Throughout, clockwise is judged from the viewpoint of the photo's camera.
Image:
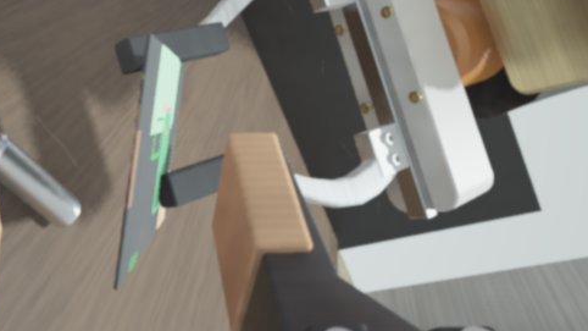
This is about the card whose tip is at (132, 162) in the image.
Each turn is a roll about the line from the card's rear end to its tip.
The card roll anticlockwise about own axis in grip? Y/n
no
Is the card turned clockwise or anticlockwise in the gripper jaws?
clockwise
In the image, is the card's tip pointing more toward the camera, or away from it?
toward
